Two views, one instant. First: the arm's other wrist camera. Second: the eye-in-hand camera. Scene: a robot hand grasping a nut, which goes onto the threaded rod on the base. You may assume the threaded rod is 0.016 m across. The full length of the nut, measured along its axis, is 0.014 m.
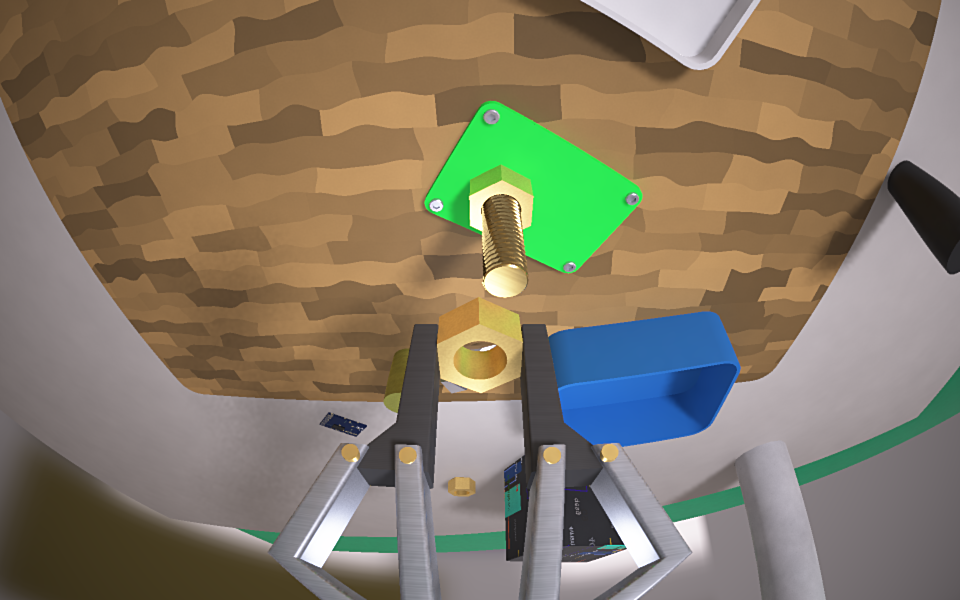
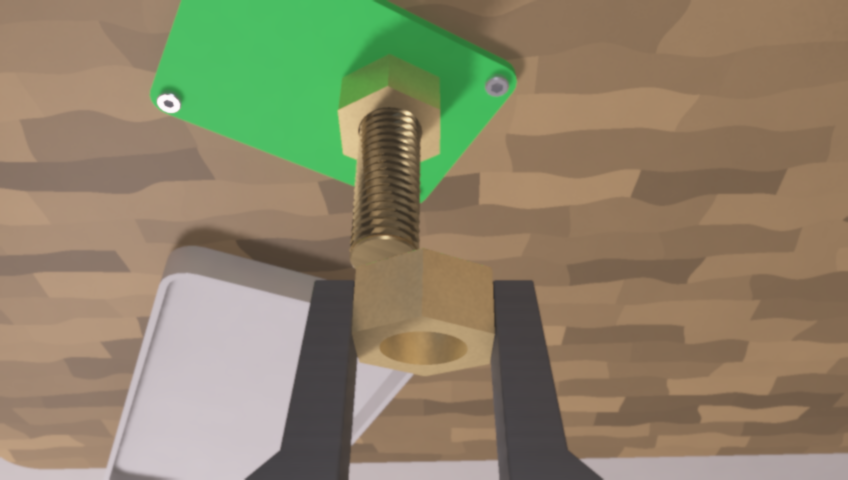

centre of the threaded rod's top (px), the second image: (384,260)
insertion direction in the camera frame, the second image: [0.00, -0.76, 0.65]
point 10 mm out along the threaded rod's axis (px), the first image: (507,303)
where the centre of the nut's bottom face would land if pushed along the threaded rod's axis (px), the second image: (424,231)
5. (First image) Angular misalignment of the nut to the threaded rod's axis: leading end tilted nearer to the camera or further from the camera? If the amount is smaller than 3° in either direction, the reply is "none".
further
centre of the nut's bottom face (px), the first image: (479,332)
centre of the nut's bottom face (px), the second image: (424,284)
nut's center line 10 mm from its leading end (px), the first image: (480,353)
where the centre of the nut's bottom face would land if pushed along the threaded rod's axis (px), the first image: (479,302)
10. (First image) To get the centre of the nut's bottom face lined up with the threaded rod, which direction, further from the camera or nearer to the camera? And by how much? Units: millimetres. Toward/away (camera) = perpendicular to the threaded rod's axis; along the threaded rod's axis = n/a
9.3 mm nearer
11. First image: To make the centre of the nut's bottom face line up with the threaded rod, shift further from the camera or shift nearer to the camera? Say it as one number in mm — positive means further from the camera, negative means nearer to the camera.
-9.3
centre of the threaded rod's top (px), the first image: (505,282)
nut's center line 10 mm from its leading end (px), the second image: (423,331)
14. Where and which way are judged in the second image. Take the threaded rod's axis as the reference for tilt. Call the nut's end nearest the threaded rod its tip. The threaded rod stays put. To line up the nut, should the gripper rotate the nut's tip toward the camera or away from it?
Rotate the tip 10° away from the camera.
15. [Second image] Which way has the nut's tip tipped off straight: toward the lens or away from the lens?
Toward the lens, by 10°.
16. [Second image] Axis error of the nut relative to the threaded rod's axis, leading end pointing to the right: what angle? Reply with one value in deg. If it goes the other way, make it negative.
+1
